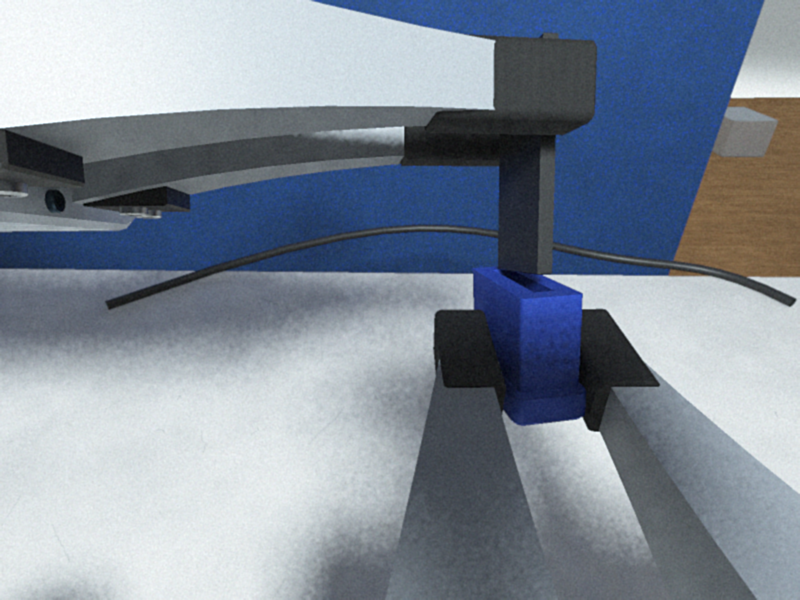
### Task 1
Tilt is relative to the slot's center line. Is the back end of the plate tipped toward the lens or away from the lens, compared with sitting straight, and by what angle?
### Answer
Away from the lens, 8°

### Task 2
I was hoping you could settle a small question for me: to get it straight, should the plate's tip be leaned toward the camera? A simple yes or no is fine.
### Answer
No

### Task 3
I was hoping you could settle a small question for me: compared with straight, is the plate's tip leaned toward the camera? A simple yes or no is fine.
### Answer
Yes
